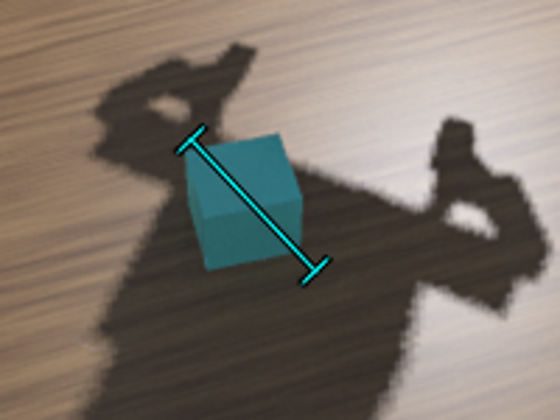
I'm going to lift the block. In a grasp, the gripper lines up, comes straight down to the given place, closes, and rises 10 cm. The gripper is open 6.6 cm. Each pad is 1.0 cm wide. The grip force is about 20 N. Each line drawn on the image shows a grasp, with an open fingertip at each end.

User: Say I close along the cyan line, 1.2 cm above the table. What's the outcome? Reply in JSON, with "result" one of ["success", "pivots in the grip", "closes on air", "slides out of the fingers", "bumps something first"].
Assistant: {"result": "success"}
